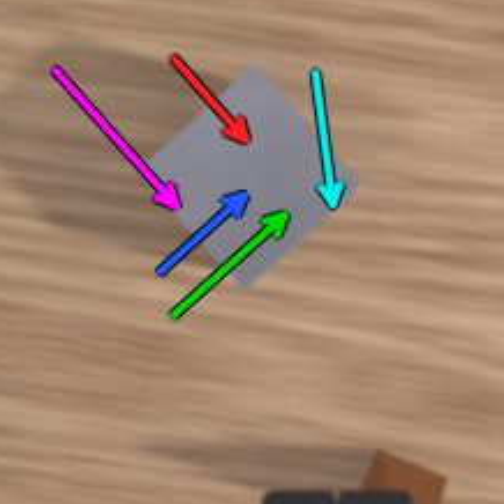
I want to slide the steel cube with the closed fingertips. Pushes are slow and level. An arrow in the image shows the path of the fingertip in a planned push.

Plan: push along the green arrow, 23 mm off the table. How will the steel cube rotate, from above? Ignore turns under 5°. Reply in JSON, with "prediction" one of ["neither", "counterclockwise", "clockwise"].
{"prediction": "counterclockwise"}
